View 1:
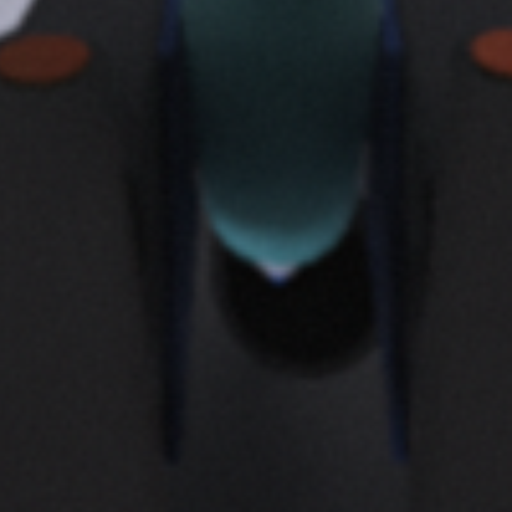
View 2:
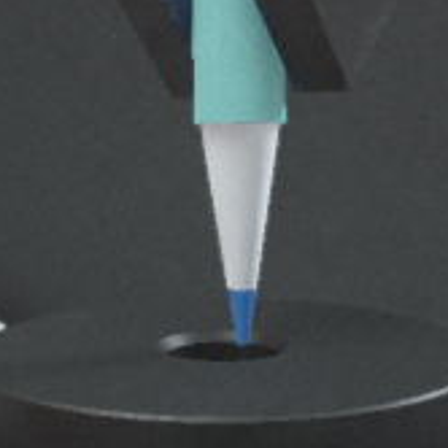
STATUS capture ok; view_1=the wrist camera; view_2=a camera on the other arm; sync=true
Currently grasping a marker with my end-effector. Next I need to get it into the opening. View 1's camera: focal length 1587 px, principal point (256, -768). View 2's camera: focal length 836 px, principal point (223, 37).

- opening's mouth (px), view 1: (306, 260)
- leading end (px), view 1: (279, 272)
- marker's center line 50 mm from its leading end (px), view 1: (280, 42)
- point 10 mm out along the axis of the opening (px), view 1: (307, 225)
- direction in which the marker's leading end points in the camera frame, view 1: [0.01, 0.72, 0.69]
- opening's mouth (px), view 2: (222, 344)
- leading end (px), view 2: (242, 344)
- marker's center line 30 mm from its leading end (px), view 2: (239, 88)
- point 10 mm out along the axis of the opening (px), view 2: (222, 257)
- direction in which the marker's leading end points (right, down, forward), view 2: [0.01, 0.99, -0.14]
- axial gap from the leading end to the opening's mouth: 0.2 mm
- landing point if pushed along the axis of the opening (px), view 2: (242, 345)
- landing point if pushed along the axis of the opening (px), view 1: (279, 273)

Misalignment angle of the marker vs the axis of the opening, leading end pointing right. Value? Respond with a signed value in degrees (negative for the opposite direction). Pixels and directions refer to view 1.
0

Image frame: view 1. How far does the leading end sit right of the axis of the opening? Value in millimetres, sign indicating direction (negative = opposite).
-2.2

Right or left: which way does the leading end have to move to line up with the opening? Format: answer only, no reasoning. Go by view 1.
right
